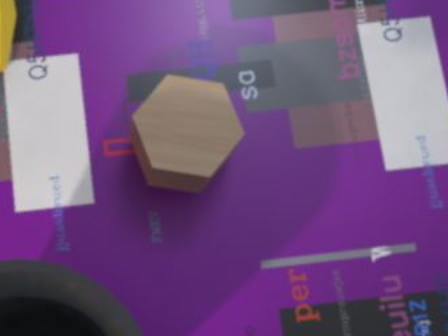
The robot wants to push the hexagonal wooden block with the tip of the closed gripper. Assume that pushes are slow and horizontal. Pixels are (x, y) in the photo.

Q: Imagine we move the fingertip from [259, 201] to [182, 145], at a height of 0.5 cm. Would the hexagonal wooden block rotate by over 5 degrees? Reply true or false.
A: false

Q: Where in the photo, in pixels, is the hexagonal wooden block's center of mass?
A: [184, 136]
